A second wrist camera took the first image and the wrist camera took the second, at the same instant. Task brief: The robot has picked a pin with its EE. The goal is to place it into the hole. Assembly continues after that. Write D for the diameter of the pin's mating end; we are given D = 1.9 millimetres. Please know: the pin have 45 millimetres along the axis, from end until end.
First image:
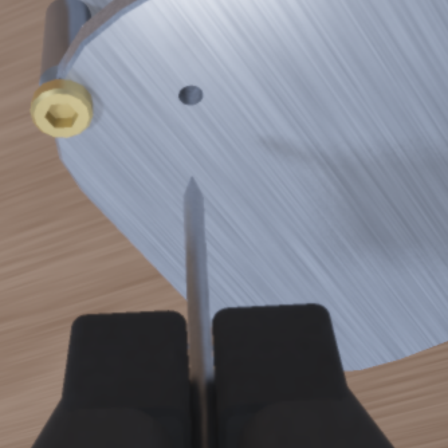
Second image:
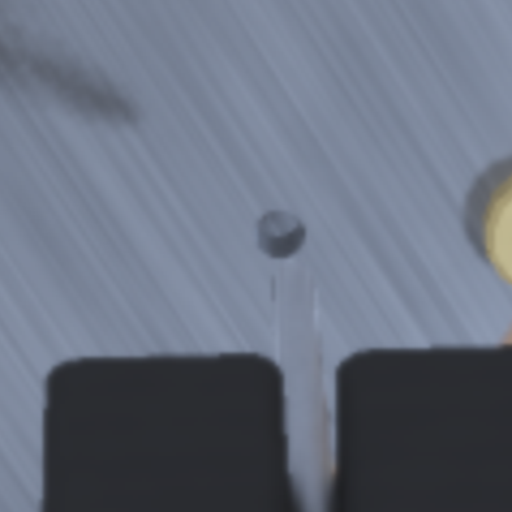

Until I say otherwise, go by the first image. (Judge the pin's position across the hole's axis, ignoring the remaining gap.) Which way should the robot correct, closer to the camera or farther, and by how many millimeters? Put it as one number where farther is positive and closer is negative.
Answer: -2 mm

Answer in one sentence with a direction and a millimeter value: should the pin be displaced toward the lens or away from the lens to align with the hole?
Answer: It should be displaced 2 mm toward the lens.
